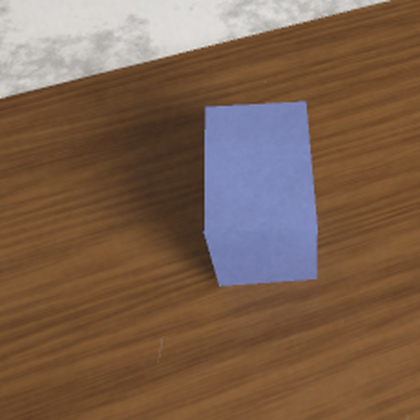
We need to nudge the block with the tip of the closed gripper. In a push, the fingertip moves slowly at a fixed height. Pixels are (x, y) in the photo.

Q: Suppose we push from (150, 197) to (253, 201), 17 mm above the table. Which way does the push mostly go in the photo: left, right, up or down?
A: right

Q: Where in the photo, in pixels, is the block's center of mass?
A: (262, 194)

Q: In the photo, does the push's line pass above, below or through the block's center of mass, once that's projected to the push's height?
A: Through it

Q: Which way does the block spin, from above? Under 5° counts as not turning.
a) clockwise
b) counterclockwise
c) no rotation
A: c
